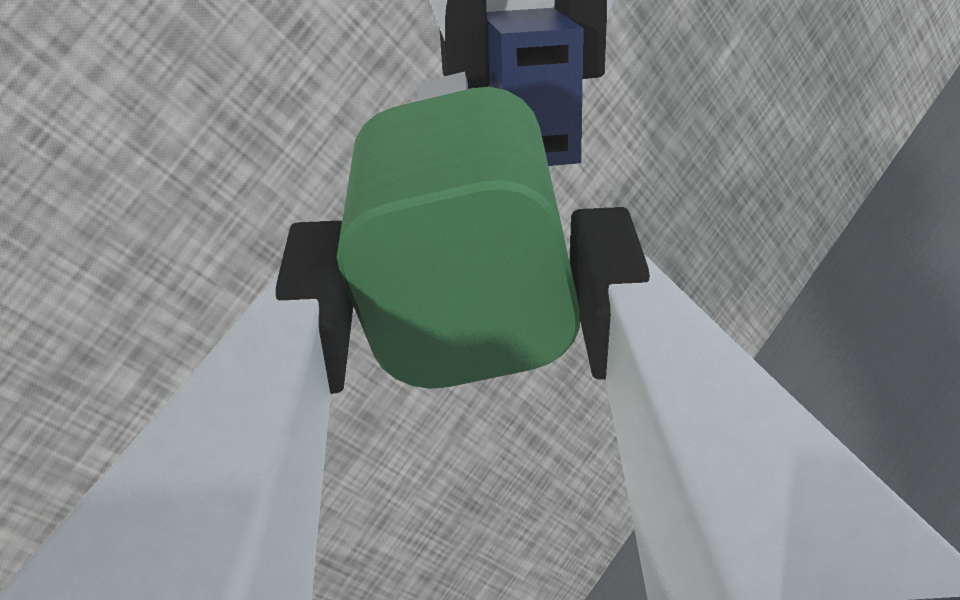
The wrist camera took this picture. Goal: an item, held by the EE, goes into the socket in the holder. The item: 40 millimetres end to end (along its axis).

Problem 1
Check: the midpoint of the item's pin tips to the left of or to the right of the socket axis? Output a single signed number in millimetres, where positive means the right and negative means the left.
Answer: -13
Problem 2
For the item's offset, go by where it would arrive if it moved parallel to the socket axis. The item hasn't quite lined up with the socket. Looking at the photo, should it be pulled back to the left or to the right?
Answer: It should be pulled back to the right.
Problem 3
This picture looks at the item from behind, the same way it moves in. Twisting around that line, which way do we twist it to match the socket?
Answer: Clockwise.
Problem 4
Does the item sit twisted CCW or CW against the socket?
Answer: It sits twisted 12.2° CCW.
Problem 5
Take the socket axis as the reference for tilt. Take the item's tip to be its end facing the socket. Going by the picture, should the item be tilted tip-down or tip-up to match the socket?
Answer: tip-down
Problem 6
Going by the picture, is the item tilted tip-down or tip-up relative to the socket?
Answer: tip-up
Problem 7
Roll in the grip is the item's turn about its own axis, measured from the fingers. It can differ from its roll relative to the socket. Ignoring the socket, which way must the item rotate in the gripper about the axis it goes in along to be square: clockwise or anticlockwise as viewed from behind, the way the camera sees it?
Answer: clockwise
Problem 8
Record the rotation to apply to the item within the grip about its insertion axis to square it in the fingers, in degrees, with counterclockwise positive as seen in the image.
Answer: -11.7°
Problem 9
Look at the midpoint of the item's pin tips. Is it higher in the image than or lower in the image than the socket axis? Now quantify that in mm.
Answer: Lower, 2 mm
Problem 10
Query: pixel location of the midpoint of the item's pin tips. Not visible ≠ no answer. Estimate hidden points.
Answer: [454, 124]
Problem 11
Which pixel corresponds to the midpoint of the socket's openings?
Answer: [542, 101]
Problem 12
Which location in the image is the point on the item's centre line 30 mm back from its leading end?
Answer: [460, 244]
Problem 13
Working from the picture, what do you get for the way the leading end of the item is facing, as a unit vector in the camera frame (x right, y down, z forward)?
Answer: [-0.05, -0.59, 0.80]
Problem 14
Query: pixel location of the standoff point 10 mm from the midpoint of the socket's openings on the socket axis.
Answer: [559, 120]
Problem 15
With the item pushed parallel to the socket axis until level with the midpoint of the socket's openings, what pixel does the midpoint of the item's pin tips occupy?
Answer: [451, 117]
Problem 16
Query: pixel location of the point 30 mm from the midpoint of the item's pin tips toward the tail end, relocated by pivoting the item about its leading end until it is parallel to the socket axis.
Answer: [492, 200]
